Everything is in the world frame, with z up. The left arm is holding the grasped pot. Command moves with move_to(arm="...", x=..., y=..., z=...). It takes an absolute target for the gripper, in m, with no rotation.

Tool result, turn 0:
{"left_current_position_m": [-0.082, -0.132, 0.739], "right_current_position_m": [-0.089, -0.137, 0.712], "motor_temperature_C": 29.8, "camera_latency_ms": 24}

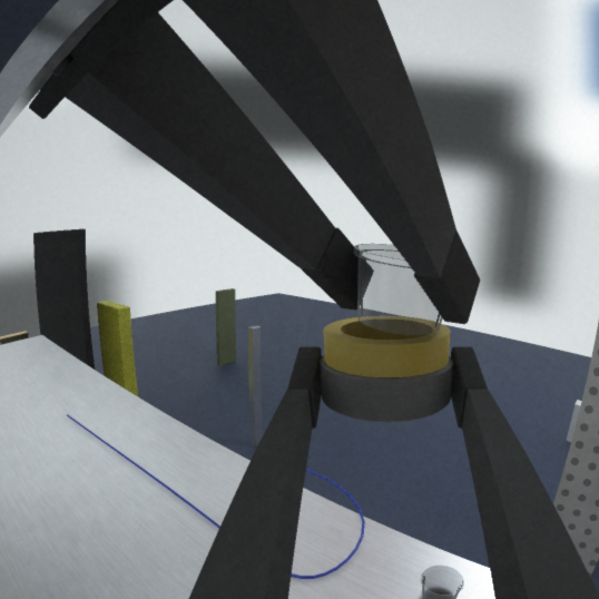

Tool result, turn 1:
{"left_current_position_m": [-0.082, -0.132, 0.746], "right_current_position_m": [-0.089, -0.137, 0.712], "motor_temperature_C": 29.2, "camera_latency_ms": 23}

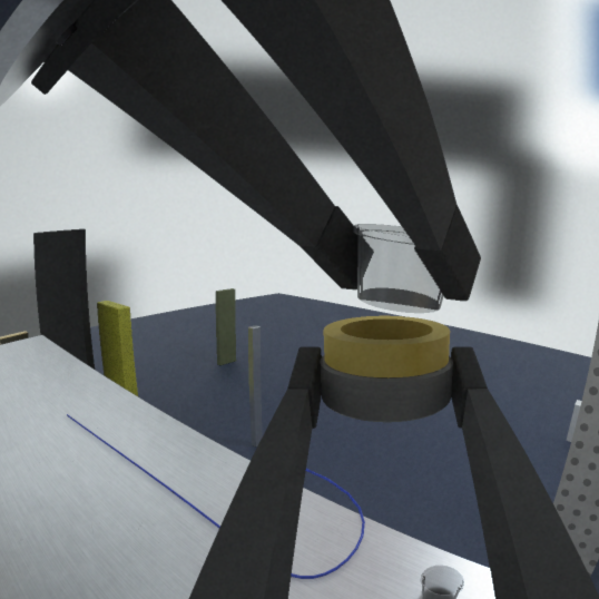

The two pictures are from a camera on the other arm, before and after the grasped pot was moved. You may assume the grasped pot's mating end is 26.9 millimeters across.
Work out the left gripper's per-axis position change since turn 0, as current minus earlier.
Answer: [0.000, 0.000, 0.007]
